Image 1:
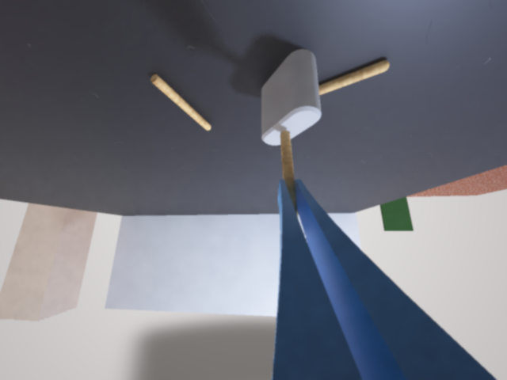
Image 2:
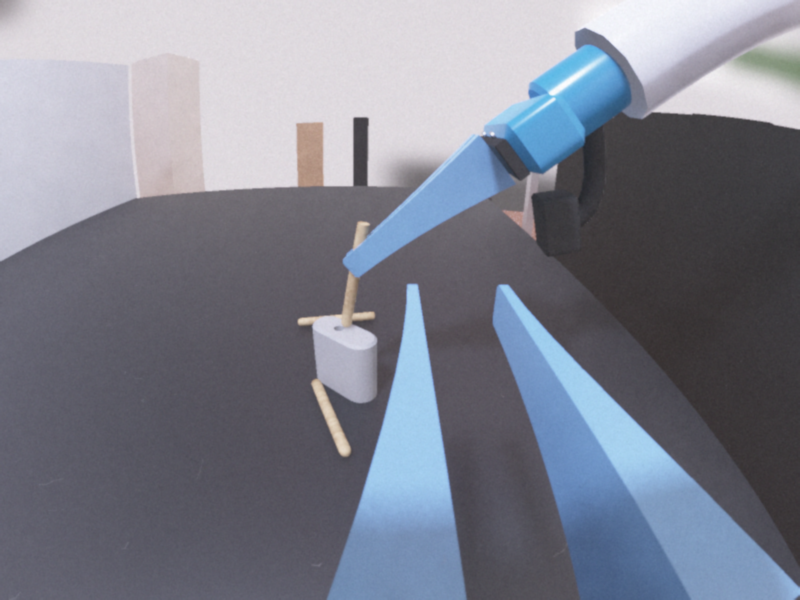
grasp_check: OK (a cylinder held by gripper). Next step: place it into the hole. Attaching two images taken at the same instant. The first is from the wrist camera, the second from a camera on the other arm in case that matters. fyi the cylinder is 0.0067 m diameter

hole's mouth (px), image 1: (284, 133)
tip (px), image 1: (284, 131)
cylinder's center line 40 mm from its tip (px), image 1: (289, 184)
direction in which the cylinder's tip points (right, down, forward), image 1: [0.00, -0.91, 0.42]
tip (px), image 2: (345, 326)
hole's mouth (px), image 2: (339, 328)
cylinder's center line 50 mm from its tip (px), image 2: (358, 253)
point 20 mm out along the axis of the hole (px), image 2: (337, 299)
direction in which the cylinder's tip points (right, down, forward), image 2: [-0.20, 0.87, 0.46]
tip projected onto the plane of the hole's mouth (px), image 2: (345, 328)
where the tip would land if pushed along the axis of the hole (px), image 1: (284, 130)
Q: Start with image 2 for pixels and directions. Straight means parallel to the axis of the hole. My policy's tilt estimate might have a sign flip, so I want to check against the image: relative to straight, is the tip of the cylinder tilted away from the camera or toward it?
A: The tip is tilted away from the camera.
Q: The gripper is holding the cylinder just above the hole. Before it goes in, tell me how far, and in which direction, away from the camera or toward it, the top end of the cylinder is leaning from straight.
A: 2.7 degrees, toward the camera
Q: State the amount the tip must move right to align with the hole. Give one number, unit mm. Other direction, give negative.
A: -4.2
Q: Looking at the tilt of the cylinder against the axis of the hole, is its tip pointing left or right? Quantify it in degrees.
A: left, 9.8°
